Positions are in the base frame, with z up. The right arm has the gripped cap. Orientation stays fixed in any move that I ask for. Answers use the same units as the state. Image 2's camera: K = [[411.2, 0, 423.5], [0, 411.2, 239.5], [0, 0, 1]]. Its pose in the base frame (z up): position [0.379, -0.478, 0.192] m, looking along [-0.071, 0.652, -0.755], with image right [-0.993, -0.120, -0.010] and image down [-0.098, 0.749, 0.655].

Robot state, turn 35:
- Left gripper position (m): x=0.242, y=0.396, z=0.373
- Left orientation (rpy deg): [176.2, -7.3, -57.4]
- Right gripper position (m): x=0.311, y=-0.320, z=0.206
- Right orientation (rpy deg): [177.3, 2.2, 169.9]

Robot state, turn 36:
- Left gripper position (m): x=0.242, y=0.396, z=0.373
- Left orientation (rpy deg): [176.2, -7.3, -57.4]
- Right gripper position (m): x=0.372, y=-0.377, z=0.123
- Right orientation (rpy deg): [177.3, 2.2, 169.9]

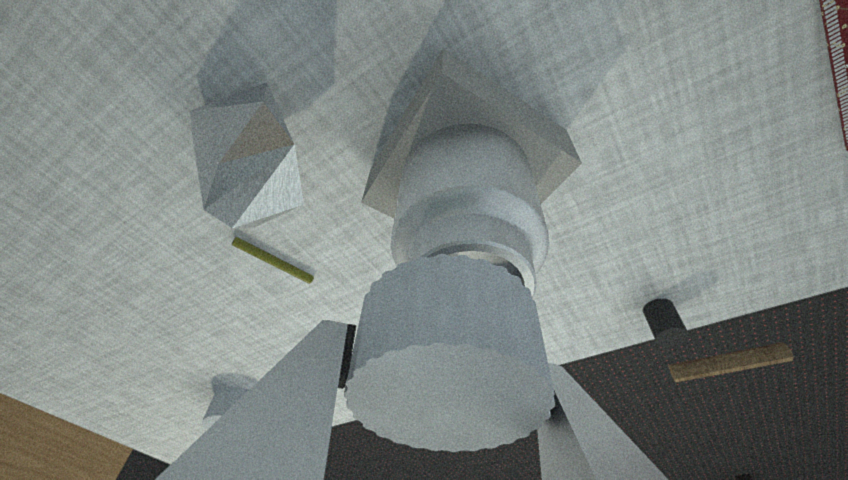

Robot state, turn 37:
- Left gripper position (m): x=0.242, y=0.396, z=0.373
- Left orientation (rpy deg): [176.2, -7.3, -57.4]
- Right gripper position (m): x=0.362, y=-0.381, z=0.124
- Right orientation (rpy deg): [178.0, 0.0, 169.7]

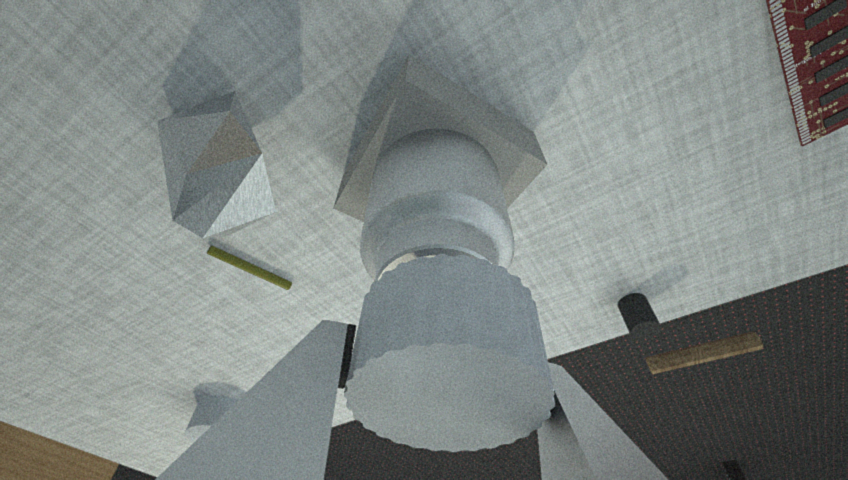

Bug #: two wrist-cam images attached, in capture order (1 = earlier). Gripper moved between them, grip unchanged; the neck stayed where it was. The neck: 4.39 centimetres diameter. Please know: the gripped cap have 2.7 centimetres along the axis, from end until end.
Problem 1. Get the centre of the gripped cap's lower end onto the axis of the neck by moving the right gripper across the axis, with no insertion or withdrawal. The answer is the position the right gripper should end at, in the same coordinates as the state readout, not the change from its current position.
x=0.364, y=-0.372, z=0.124

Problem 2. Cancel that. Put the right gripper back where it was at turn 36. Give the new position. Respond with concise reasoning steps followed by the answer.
Now at x=0.362, y=-0.381, z=0.124
Move by x=0.010, y=0.004, z=-0.001
x: 0.362 + 0.010 = 0.372
y: -0.381 + 0.004 = -0.377
z: 0.124 - 0.001 = 0.123
Answer: x=0.372, y=-0.377, z=0.123
